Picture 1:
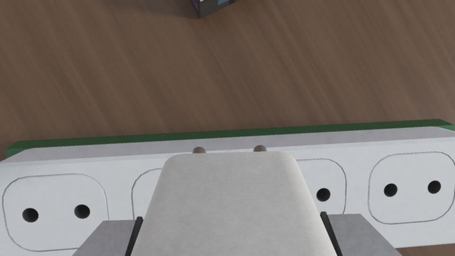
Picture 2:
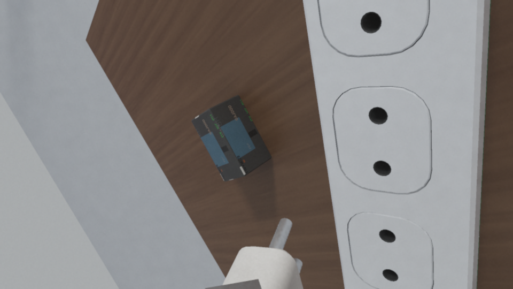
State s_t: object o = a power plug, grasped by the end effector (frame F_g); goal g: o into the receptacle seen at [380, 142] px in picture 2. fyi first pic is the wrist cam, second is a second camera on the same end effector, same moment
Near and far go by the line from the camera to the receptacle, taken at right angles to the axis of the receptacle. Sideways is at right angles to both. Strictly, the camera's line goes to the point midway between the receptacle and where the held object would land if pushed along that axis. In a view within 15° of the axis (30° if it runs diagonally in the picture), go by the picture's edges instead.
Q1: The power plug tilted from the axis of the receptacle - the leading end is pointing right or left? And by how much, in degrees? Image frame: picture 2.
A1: 12 degrees left

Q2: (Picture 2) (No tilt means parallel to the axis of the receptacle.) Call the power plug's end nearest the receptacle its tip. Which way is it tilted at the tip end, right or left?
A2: left

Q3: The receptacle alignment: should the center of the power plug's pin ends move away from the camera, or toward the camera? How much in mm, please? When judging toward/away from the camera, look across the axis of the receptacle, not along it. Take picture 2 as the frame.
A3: 39.4 mm toward
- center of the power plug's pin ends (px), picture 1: (229, 151)
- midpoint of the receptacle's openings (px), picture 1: (300, 196)
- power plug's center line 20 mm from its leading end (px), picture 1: (230, 185)
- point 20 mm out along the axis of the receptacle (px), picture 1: (318, 218)
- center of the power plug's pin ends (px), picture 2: (291, 242)
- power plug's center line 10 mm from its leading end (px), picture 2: (284, 264)
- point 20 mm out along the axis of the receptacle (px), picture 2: (360, 174)
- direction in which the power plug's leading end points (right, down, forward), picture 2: [0.34, -0.52, 0.78]
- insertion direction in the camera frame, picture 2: [0.53, -0.45, 0.72]
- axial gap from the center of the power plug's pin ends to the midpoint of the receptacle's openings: 22.6 mm
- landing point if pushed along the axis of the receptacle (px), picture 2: (318, 206)
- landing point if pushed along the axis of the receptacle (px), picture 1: (224, 136)

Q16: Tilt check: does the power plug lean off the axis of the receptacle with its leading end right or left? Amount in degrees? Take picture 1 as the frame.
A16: 4 degrees right
